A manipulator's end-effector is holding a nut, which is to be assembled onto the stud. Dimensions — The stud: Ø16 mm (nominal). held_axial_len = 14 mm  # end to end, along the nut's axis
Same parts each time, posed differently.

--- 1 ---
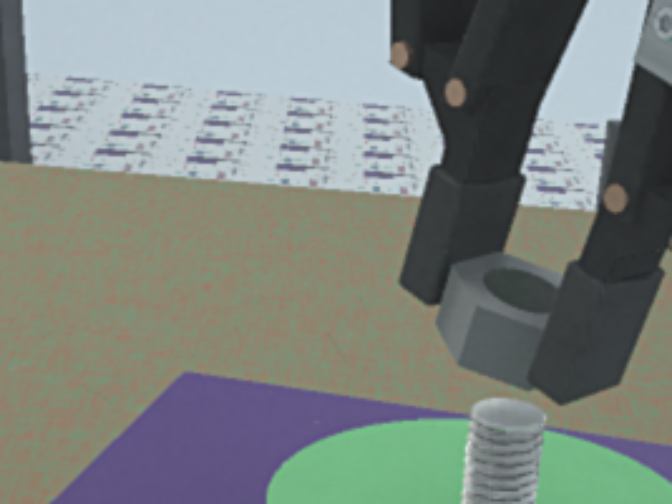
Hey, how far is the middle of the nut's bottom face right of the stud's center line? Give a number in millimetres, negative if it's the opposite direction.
-2
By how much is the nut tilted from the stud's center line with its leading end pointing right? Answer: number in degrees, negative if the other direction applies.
-11
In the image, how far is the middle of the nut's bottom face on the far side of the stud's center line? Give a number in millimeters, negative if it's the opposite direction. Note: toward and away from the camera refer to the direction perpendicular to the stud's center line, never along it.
2
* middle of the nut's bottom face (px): (504, 349)
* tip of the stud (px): (508, 412)
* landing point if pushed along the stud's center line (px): (498, 406)
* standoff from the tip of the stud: 12 mm

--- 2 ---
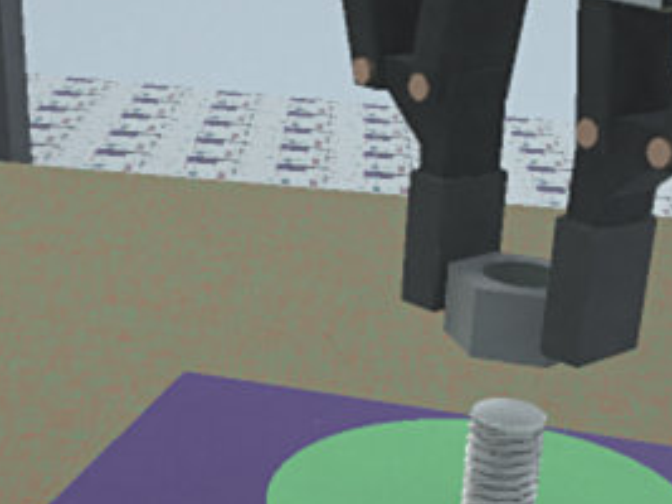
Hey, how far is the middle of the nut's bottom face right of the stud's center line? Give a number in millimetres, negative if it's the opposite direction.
0
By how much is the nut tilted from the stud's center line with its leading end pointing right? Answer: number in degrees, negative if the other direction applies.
0
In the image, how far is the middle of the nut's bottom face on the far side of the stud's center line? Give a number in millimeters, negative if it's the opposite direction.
0
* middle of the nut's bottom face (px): (516, 341)
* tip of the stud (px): (508, 412)
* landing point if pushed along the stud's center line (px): (508, 412)
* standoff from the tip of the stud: 15 mm

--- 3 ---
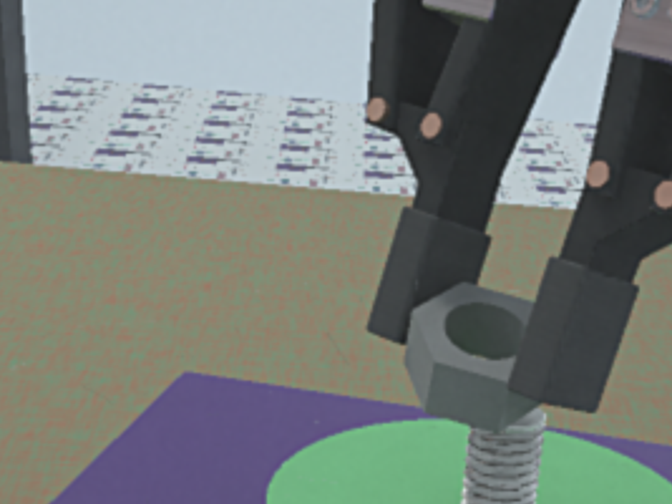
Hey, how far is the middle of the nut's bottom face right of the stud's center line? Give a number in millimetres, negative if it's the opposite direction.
-7
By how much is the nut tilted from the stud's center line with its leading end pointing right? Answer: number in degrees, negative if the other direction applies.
-6
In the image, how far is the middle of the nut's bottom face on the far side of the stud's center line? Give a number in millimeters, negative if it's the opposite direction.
0
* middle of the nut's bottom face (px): (474, 383)
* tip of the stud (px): (508, 412)
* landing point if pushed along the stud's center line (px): (471, 407)
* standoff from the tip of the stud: 5 mm

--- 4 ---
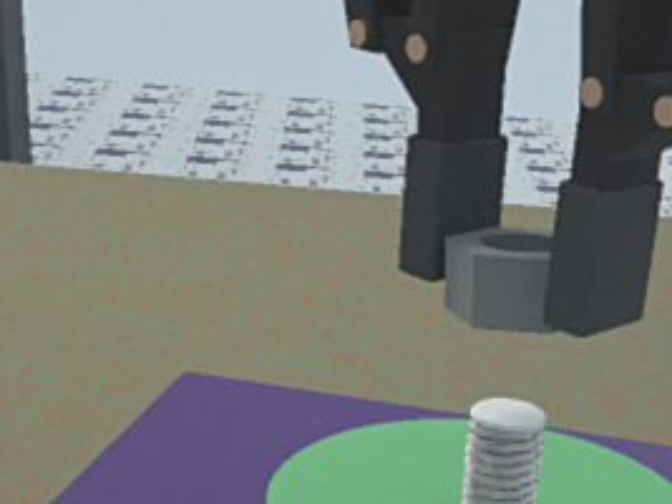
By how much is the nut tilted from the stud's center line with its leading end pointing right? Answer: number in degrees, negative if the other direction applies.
4
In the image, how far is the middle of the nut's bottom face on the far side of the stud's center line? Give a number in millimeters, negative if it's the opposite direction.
-5
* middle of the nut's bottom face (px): (520, 314)
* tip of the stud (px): (508, 412)
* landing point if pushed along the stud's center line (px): (508, 421)
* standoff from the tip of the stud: 22 mm

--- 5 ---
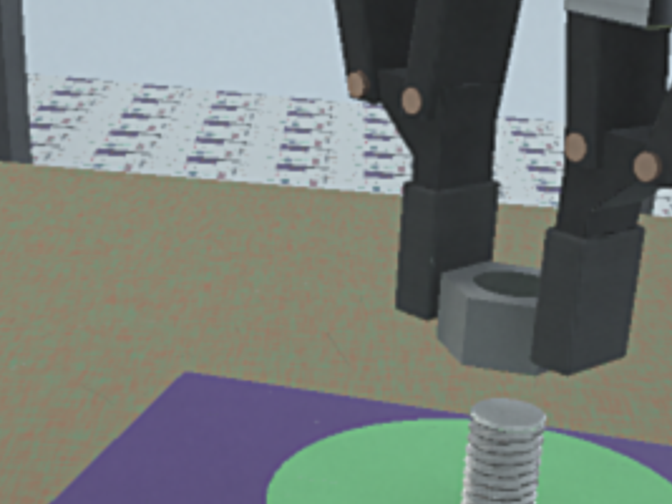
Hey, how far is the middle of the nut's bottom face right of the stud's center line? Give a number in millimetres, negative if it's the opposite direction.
-1
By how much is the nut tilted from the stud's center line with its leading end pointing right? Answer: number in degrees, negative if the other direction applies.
0
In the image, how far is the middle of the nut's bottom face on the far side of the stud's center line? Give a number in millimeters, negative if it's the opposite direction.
4
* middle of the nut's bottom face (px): (508, 349)
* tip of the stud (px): (508, 412)
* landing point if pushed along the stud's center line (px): (502, 403)
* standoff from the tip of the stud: 12 mm

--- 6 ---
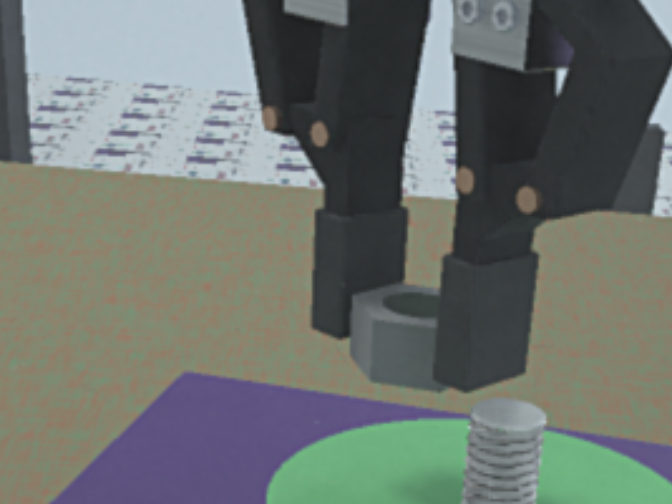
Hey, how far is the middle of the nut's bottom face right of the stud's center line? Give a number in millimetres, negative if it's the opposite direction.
-20
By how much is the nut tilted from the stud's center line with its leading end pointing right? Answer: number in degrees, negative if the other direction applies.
0
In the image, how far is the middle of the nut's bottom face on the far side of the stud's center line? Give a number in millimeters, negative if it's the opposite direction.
18
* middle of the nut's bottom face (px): (417, 367)
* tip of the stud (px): (508, 412)
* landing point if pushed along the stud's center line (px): (416, 370)
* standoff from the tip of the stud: 1 mm

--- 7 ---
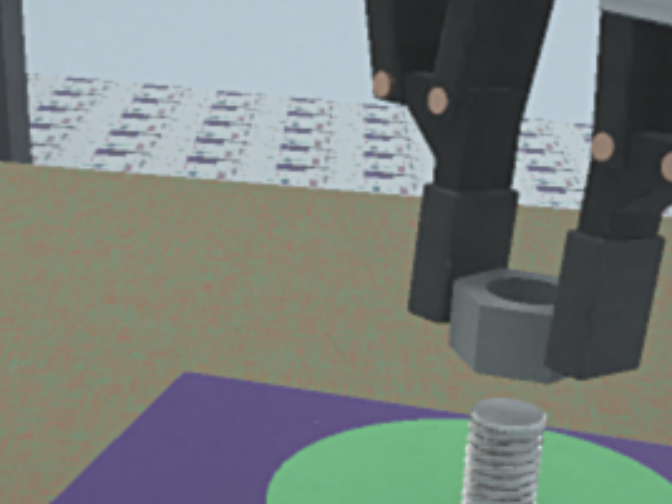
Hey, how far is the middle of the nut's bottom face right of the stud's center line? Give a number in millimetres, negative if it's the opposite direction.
1
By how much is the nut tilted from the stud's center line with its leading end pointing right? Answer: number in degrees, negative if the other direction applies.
0
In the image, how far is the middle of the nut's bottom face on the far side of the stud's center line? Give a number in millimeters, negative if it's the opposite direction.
1
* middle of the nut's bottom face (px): (520, 357)
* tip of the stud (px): (508, 412)
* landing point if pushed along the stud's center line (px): (514, 410)
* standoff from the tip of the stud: 11 mm

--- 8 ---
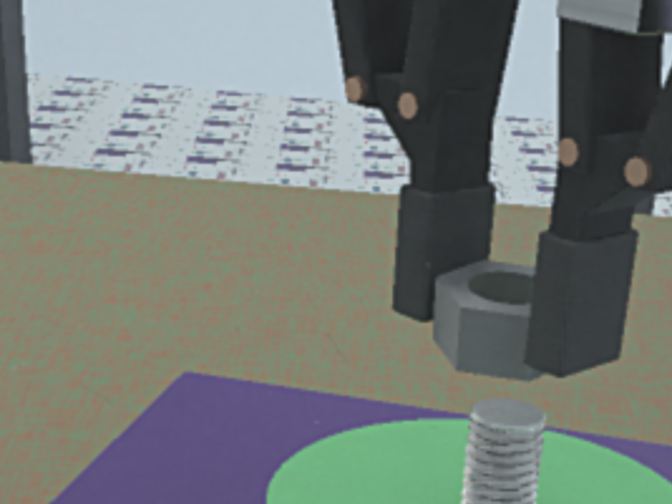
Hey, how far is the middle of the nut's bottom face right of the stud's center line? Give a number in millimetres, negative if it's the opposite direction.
-2
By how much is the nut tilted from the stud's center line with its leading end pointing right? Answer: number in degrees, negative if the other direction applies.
1
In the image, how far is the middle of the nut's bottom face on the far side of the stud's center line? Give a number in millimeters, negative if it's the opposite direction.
7
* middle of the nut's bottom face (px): (503, 350)
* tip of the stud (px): (508, 412)
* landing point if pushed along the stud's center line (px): (498, 397)
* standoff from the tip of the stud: 10 mm
